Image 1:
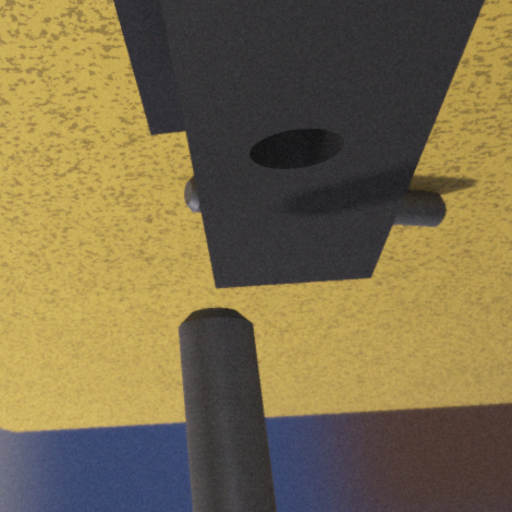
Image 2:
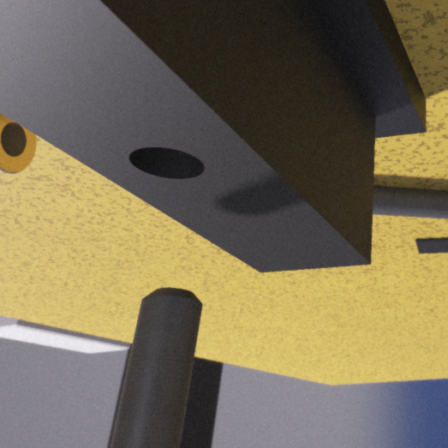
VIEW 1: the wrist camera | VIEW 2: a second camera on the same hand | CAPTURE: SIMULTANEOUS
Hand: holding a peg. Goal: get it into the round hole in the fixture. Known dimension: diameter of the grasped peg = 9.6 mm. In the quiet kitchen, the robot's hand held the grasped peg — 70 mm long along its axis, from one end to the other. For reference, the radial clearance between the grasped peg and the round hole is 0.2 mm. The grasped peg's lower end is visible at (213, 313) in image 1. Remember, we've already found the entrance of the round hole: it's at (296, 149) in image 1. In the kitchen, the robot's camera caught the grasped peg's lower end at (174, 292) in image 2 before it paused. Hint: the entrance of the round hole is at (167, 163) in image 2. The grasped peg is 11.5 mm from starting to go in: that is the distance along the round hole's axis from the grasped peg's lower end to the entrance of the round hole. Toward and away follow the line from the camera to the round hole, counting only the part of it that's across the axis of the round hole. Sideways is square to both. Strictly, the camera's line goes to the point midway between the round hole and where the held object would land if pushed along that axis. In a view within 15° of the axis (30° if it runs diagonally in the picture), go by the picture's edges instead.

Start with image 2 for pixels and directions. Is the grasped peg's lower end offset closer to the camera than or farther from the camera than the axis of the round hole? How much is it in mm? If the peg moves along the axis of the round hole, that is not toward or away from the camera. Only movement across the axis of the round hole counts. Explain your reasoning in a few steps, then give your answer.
Image 2: tip at (174, 292), round hole at (167, 163)
Image 1: tip at (213, 313), round hole at (296, 149)
Let g be the gap along the axis, d the offset away from image 2's camera, and s the offset to the right in image 2
s ≈ 4.6 mm
In image 2 it looks 20.8 mm out along the axis: 0.91 g + 0.41 d - 0.01 s = 20.8
In image 1 it looks -13.6 mm across the axis (right is positive): -0.67 d + 0.74 s = -13.6
Solving: g = 11.5 mm, d = 25.4 mm
So: 25.4 mm farther
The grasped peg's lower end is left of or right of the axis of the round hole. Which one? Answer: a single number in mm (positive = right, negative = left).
4.6
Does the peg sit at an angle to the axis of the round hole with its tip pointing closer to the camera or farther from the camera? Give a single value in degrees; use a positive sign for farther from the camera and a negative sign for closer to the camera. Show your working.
If it were straight, the peg would be seen about 77° from end-on
It's seen about 77° from end-on
Its tail end leans 77 - 77 = 0°
So: 0
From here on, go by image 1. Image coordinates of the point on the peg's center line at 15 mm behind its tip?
(226, 437)
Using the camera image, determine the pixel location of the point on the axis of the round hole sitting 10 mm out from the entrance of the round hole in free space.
(311, 236)
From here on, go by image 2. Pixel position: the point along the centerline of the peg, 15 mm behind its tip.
(156, 389)
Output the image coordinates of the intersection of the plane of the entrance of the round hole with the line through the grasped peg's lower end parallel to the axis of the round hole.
(186, 227)
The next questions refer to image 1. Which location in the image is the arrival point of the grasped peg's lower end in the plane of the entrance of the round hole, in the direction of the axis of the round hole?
(205, 230)
